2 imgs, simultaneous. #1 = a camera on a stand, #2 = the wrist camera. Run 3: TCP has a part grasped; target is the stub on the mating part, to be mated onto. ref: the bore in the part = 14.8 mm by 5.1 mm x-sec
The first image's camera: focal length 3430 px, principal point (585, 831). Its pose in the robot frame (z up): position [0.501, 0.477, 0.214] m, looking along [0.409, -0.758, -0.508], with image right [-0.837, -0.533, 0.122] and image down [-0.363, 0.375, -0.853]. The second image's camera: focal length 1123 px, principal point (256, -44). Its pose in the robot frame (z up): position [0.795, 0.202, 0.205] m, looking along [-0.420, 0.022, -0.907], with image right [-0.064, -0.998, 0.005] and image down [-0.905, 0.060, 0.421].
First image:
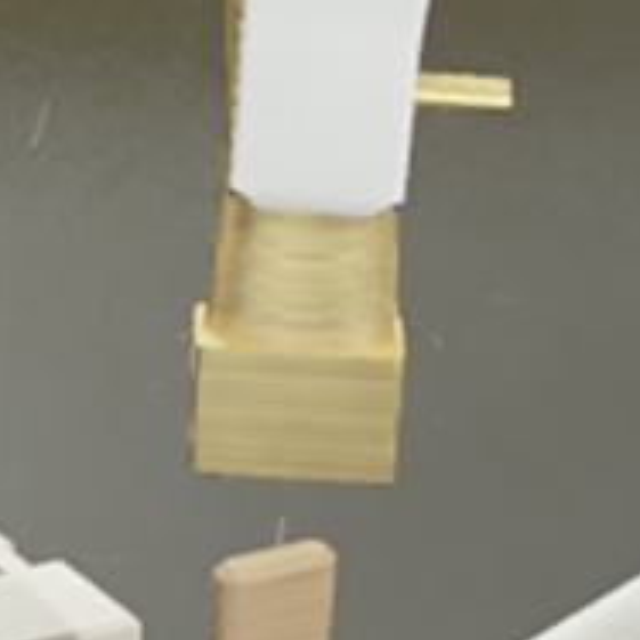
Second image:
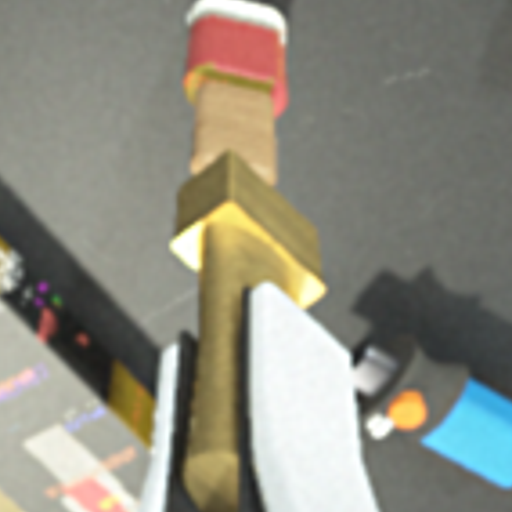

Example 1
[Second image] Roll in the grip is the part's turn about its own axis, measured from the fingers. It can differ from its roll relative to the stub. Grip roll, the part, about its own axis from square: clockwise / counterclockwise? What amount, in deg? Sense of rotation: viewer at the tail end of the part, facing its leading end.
0°

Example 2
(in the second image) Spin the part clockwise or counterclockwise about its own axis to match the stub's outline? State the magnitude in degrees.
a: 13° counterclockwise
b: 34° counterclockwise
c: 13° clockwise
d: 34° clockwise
b

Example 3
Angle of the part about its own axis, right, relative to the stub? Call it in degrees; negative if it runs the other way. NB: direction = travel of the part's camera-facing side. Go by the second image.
34

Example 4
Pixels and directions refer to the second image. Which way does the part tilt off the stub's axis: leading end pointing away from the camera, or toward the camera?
Away

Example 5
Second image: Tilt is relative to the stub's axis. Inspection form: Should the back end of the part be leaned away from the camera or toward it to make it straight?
The back end should be leaned 2° away from the camera.

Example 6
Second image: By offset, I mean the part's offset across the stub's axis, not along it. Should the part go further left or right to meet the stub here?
left

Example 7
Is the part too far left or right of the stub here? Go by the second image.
right
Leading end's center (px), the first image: (290, 457)
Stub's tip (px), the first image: (276, 554)
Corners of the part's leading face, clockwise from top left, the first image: (189, 430), (388, 442), (394, 485), (188, 473)
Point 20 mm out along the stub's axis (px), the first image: (291, 378)
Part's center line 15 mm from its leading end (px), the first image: (300, 321)
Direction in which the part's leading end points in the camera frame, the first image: [-0.11, 0.87, 0.49]
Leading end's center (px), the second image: (248, 209)
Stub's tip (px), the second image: (233, 176)
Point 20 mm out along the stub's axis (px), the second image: (231, 258)
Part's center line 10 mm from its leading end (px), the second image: (249, 250)
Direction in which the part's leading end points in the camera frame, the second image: [-0.02, -0.39, 0.92]
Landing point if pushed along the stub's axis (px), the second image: (248, 171)
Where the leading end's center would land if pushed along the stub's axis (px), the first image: (283, 544)

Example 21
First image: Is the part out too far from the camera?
Yes
